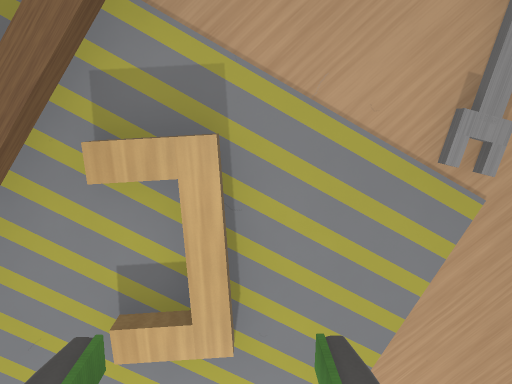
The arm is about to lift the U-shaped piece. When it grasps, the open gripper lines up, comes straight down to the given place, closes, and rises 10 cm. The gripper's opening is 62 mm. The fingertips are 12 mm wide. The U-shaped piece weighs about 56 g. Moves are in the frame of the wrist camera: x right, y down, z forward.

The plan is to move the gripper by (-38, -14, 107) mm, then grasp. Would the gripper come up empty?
Yes.

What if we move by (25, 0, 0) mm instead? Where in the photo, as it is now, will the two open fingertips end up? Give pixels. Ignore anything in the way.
(190, 352) and (398, 350)

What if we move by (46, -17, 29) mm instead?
(261, 273) and (424, 273)
